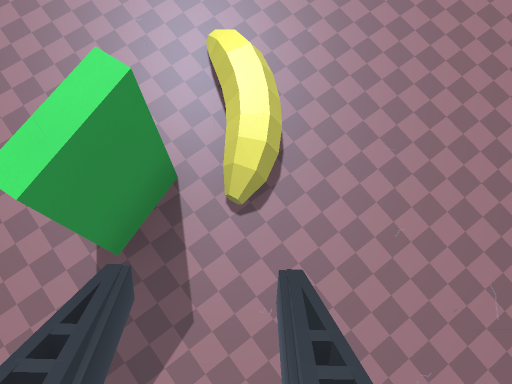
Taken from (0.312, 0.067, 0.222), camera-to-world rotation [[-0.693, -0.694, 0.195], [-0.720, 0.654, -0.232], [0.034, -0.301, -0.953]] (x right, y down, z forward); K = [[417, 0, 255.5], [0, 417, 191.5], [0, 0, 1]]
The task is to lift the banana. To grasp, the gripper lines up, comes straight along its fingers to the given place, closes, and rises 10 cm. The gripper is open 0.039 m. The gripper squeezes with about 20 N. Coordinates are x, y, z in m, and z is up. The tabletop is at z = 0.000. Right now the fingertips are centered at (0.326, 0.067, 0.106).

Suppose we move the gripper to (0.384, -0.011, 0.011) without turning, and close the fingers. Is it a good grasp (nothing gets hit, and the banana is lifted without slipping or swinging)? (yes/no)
yes

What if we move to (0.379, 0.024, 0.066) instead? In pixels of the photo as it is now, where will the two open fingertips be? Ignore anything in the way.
(156, 122) and (251, 125)
